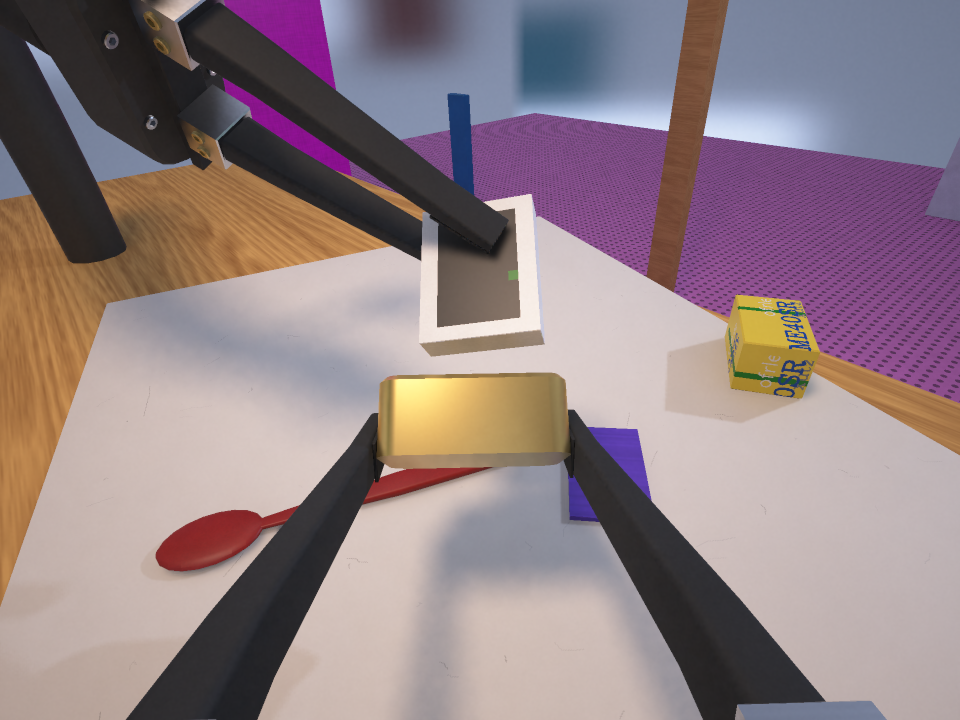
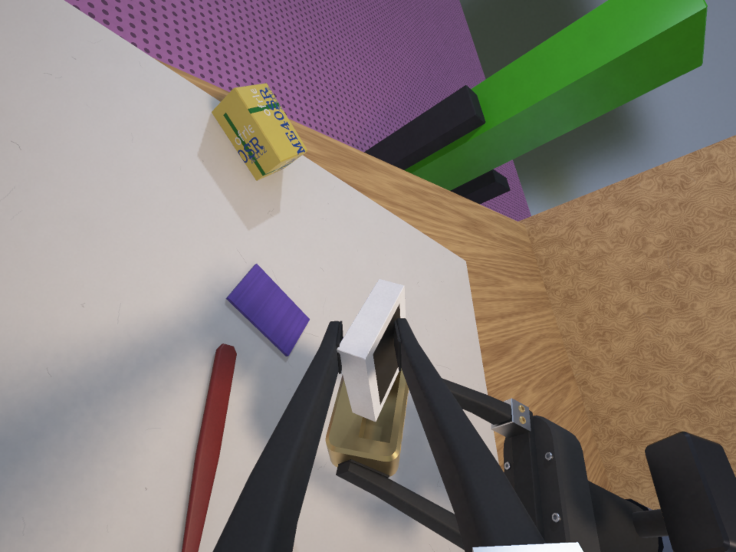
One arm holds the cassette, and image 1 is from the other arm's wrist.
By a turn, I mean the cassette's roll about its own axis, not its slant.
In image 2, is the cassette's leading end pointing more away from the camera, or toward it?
away
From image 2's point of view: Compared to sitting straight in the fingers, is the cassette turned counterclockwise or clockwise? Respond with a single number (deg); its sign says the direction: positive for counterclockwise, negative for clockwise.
-27.0
